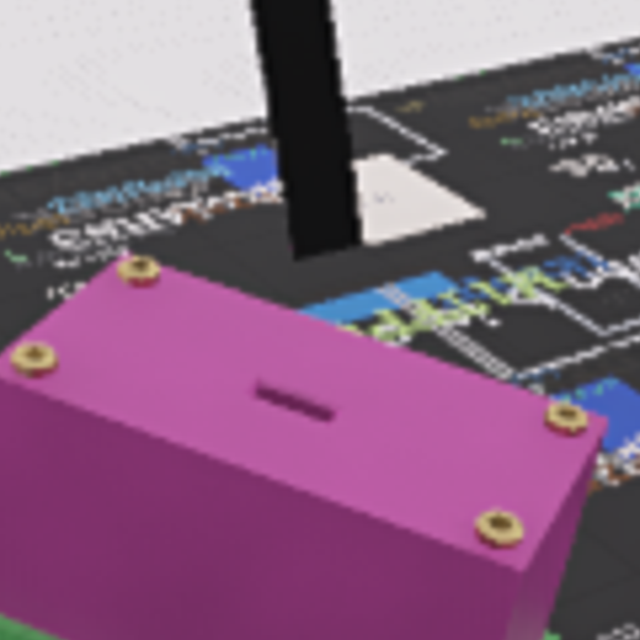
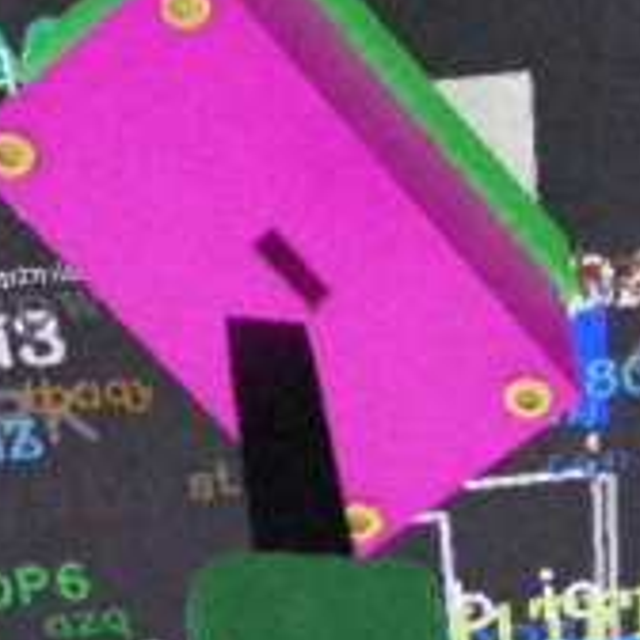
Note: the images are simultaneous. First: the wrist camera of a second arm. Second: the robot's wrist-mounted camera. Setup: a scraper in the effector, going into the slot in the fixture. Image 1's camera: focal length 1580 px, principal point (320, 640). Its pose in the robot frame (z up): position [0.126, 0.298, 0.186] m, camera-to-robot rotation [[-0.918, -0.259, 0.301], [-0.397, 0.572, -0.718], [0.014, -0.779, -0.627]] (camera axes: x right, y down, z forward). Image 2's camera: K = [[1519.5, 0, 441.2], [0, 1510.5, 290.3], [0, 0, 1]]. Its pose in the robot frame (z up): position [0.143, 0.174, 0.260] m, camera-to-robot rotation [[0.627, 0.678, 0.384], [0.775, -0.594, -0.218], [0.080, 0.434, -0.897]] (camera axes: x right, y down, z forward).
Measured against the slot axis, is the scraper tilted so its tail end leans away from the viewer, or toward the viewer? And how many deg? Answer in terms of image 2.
Away, 10°
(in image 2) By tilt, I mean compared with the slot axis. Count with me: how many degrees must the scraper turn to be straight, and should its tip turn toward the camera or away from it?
10 degrees, away from the camera.
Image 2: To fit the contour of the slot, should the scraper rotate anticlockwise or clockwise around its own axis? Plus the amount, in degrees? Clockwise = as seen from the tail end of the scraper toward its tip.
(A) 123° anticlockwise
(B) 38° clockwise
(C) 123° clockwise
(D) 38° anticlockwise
B
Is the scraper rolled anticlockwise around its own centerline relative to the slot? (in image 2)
Yes
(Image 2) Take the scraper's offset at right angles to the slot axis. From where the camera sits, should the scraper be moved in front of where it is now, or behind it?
behind
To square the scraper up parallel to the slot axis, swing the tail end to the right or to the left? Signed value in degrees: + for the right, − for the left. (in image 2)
-15
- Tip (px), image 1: (329, 252)
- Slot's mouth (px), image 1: (293, 400)
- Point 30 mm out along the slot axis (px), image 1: (320, 211)
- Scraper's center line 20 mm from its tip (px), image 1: (305, 103)
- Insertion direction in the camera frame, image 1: [-0.13, 0.74, 0.66]
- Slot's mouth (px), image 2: (291, 270)
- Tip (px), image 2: (265, 321)
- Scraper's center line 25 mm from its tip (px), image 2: (287, 451)
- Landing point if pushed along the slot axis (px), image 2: (285, 255)
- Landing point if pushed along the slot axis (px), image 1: (305, 407)
